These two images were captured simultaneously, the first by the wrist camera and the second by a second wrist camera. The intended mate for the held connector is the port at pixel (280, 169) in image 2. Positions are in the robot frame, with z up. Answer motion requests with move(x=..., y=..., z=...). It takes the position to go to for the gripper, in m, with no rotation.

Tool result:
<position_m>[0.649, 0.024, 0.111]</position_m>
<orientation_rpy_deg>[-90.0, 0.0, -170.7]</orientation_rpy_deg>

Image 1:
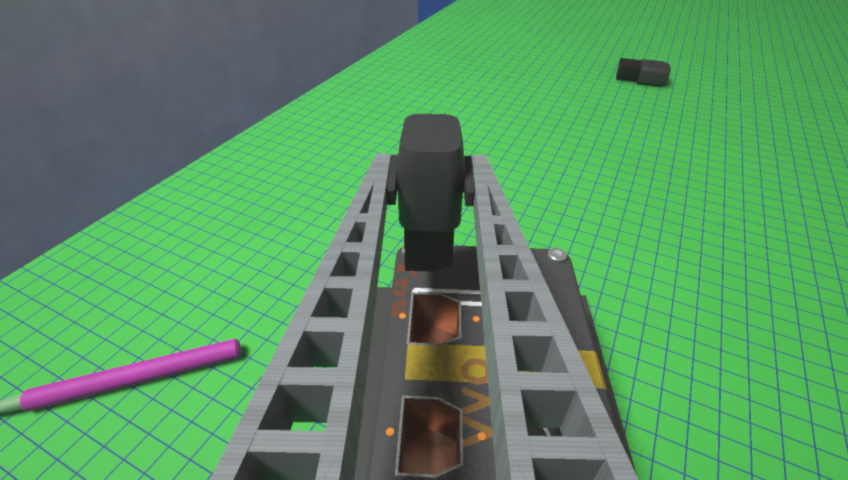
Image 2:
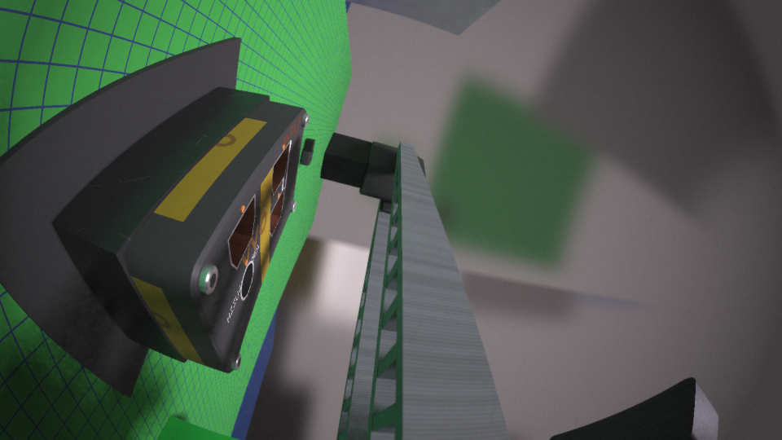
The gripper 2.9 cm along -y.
move(x=0.649, y=-0.005, z=0.111)
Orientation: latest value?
[-90.0, 0.0, -170.7]
